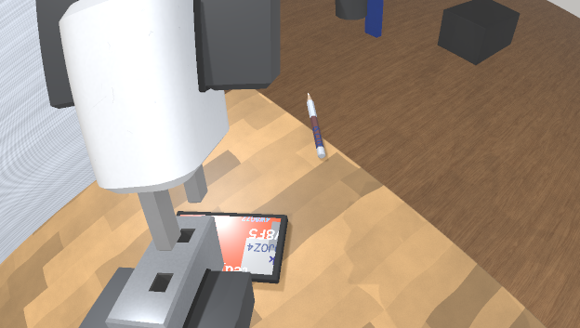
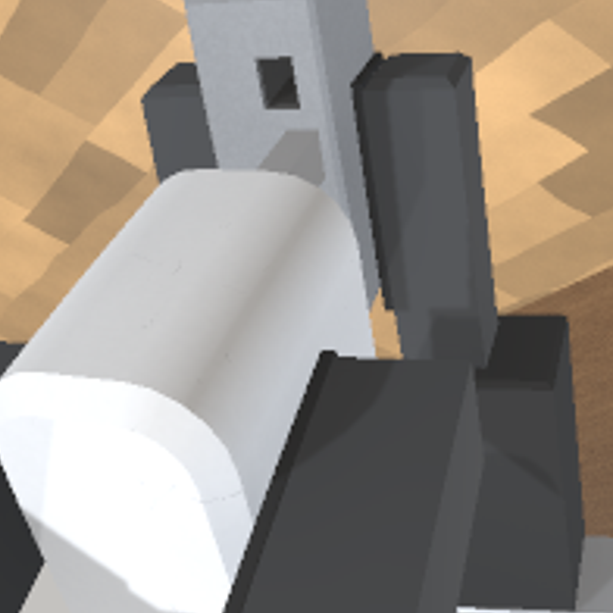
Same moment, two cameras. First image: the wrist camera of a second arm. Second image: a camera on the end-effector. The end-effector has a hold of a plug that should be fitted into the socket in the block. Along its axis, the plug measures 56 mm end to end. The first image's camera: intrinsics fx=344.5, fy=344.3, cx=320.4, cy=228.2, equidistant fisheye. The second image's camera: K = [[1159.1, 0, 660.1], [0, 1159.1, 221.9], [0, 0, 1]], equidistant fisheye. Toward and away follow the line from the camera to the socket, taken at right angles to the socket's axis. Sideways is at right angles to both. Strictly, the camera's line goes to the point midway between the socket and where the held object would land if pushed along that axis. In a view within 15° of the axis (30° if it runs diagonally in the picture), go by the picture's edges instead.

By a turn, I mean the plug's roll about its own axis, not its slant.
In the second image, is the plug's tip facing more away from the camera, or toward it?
away
